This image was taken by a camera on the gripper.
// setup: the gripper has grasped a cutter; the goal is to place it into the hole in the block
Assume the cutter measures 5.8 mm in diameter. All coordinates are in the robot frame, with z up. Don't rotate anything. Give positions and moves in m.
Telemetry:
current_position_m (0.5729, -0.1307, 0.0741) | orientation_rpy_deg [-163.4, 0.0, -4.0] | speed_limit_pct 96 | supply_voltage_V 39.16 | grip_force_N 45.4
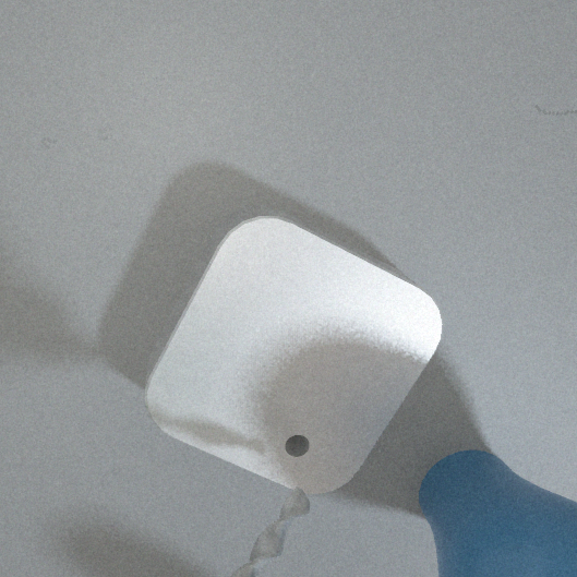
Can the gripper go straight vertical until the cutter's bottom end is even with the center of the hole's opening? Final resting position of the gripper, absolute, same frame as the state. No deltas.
(0.5729, -0.1307, 0.0623)
